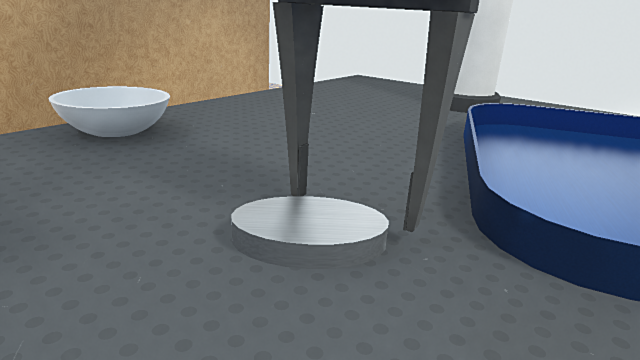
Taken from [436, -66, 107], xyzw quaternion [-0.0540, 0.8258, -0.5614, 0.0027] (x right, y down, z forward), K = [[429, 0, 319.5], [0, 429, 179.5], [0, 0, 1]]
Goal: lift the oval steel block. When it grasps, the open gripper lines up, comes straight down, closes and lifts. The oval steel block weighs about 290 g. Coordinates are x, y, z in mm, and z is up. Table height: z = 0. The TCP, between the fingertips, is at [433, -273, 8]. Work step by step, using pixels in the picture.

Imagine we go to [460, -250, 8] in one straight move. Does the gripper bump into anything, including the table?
Path of the gripper's tip: [351, 211] to [295, 226]
Height above the table: 8 mm to 8 mm
After 12 mm, a finger hits the oval steel block at [387, 227].
Answer: Yes
